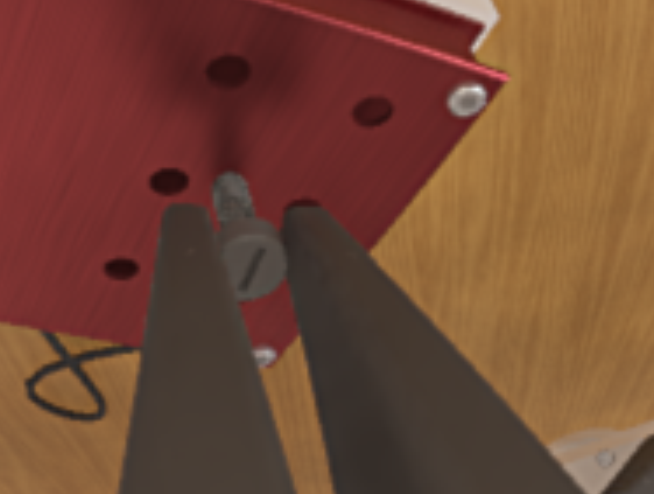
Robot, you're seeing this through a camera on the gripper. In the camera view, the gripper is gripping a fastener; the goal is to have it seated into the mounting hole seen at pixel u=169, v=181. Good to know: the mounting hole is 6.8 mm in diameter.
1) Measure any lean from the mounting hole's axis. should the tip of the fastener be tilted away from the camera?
no
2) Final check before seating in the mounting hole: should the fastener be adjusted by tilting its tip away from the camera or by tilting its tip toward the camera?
It should be adjusted by tilting its tip 17.2° toward the camera.
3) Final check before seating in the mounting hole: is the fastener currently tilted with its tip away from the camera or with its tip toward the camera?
It is tilted with its tip 17.2° away from the camera.
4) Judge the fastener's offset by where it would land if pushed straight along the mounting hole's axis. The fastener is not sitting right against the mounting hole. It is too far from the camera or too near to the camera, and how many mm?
Too far from the camera, by 1.8 mm.
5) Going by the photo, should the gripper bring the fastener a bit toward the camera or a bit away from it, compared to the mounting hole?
A bit toward the camera, 1.8 mm.
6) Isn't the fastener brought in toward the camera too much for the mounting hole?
No
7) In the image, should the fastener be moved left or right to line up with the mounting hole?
Left
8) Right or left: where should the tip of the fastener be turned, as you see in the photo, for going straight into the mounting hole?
right
